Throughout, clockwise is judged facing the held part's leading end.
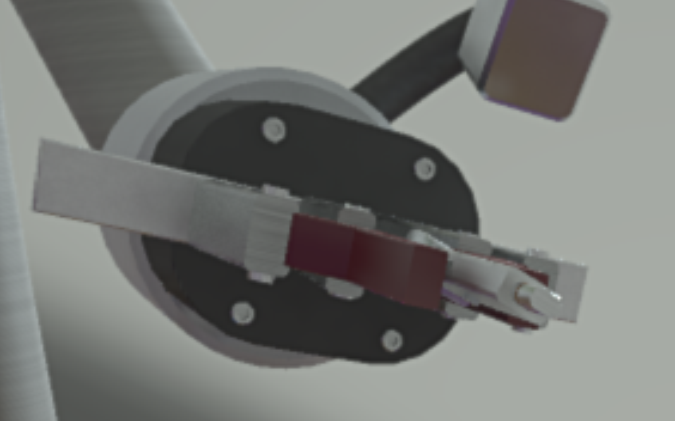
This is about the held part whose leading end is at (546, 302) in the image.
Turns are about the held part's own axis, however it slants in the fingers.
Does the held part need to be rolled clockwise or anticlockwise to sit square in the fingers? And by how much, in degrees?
Anticlockwise, 18.2 degrees
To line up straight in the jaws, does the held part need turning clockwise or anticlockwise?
Anticlockwise
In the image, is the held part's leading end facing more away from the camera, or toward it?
Toward
